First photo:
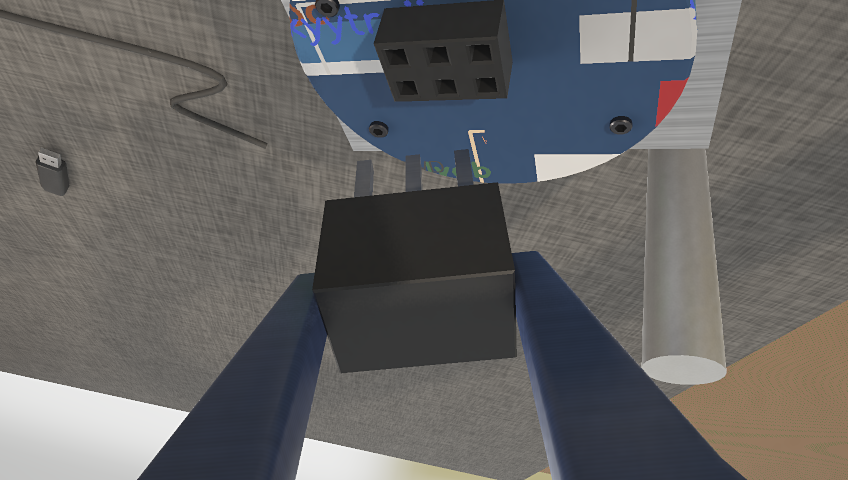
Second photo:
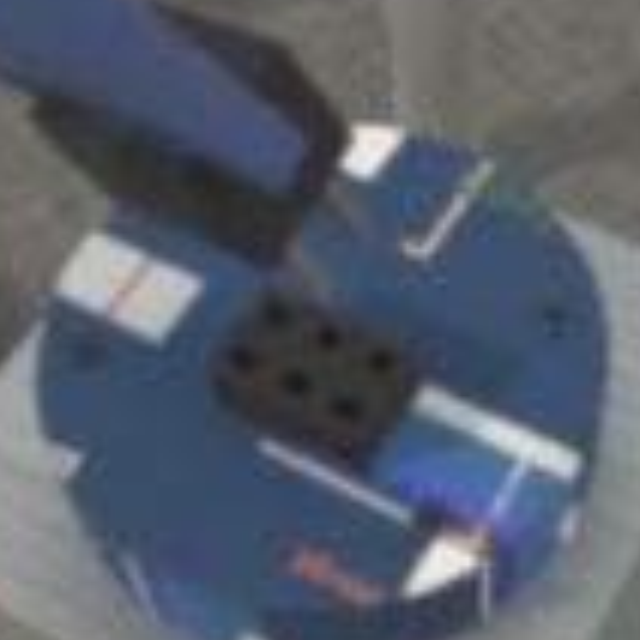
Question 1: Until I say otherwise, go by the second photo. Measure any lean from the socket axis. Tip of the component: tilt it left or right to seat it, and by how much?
Left by 21°
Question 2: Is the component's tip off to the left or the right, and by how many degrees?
The right, 21°
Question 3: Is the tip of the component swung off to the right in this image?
Yes.
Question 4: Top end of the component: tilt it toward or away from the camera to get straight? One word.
away
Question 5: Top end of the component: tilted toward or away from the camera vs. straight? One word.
toward
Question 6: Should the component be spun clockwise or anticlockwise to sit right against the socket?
anticlockwise
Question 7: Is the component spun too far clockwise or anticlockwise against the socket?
clockwise
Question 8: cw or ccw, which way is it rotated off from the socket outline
cw
